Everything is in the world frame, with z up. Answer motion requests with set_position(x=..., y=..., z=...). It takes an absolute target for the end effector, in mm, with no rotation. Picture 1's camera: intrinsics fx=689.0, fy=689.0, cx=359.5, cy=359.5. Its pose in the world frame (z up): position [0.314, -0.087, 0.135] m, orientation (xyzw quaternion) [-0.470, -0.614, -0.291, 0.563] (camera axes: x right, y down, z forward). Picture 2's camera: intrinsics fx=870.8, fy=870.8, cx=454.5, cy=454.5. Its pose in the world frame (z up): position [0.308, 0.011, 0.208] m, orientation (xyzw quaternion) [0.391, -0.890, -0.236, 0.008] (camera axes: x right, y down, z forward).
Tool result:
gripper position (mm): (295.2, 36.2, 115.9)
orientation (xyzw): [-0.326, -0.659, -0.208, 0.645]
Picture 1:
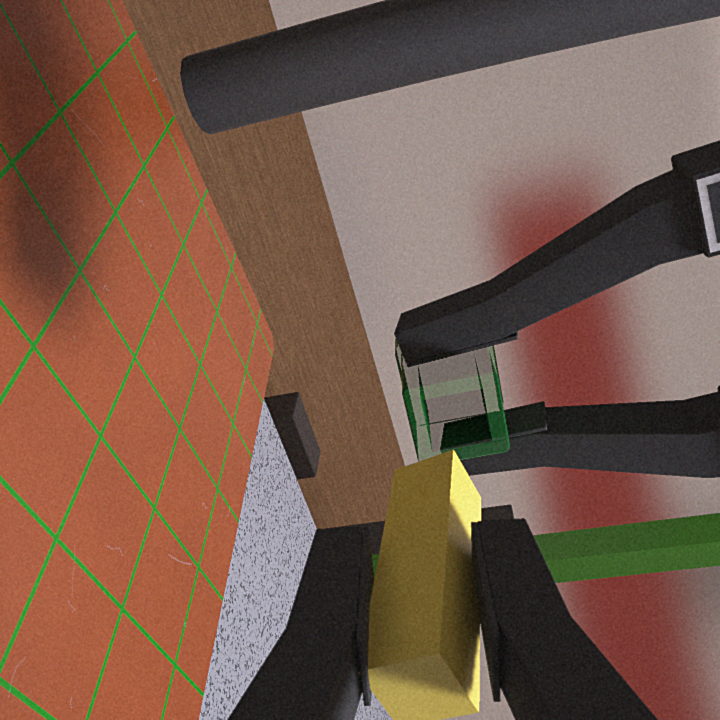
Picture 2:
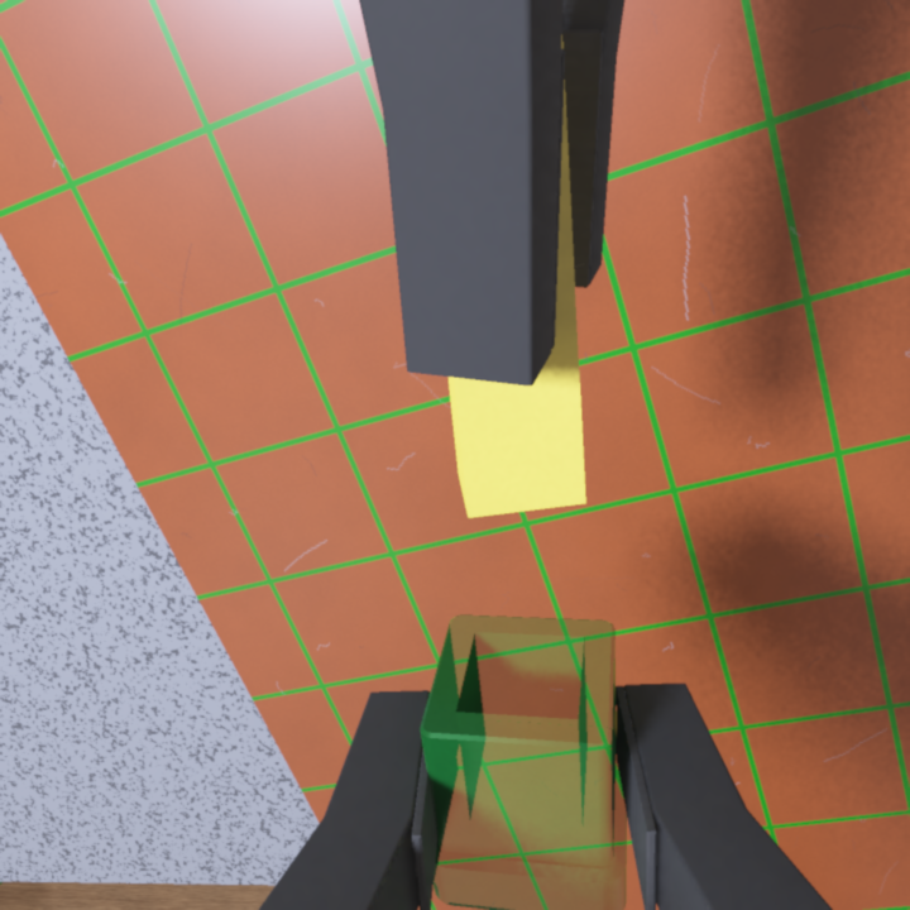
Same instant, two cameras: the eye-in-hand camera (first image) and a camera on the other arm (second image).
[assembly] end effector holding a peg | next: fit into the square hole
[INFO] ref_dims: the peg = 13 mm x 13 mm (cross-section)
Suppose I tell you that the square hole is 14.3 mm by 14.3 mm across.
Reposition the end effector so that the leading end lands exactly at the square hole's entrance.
set_position(x=277.4, y=51.4, z=120.2)

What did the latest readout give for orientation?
[-0.326, -0.659, -0.208, 0.645]
